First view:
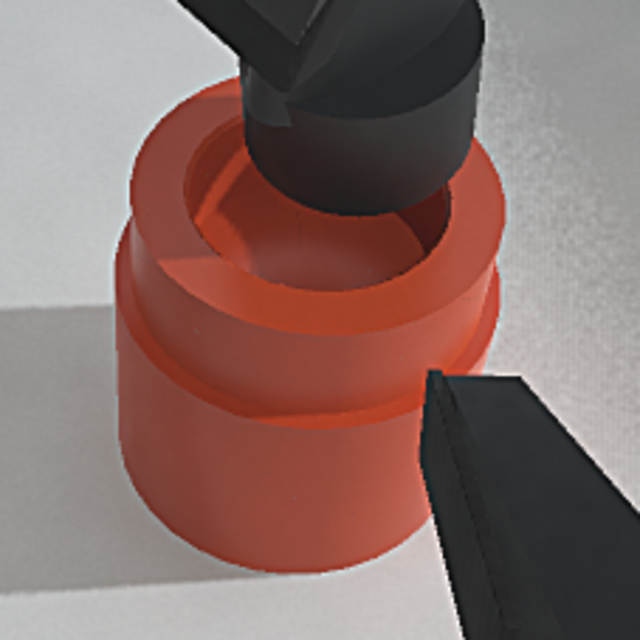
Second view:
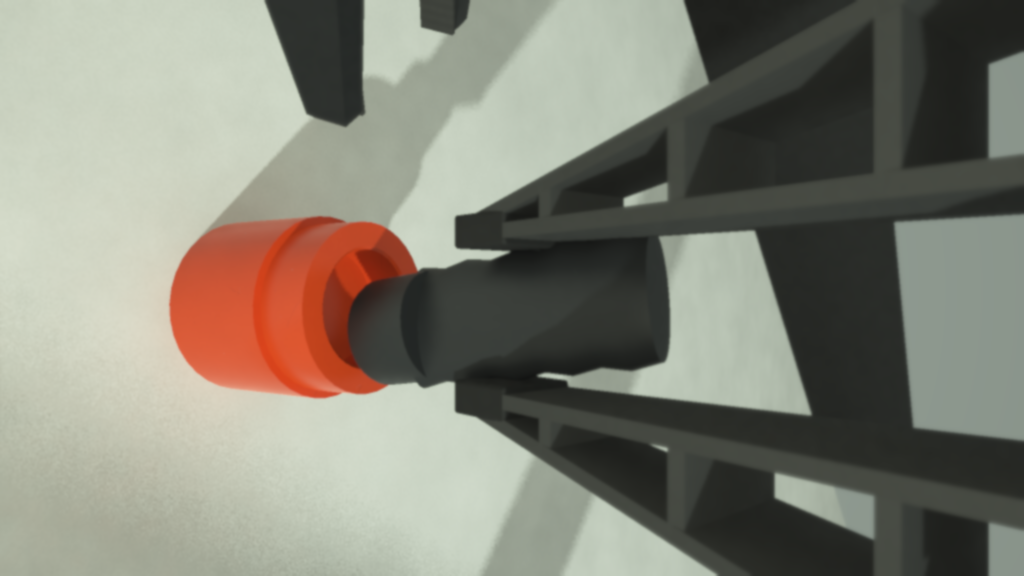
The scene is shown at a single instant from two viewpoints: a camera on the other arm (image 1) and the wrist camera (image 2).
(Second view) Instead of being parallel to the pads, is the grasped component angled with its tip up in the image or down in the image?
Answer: Down

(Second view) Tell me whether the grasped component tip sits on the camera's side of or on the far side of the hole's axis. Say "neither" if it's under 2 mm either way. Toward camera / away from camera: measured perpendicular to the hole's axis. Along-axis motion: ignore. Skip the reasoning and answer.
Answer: neither

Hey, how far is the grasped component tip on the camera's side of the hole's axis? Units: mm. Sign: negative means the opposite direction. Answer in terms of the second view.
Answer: +0.2

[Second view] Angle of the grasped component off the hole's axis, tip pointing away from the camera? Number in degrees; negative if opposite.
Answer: -1.0

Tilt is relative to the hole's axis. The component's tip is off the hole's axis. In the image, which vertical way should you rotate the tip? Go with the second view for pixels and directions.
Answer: Up

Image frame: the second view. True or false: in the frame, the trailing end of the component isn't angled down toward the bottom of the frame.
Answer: True
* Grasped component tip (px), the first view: (357, 132)
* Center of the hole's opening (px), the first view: (317, 190)
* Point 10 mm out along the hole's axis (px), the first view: (326, 122)
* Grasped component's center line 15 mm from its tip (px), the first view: (359, 30)
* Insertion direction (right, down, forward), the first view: [-0.02, 0.62, 0.78]
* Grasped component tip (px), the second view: (382, 332)
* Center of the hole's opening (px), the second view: (368, 307)
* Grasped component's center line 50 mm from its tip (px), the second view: (576, 306)
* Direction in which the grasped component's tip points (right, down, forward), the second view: [-0.85, 0.13, 0.51]
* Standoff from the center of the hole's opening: 5.0 mm
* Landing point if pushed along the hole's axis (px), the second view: (367, 331)
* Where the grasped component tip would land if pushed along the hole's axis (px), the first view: (352, 165)

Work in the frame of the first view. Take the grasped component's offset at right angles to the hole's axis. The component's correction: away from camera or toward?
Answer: Toward the camera.

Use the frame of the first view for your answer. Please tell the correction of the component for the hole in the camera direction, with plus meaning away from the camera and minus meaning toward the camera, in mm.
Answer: -4.6 mm
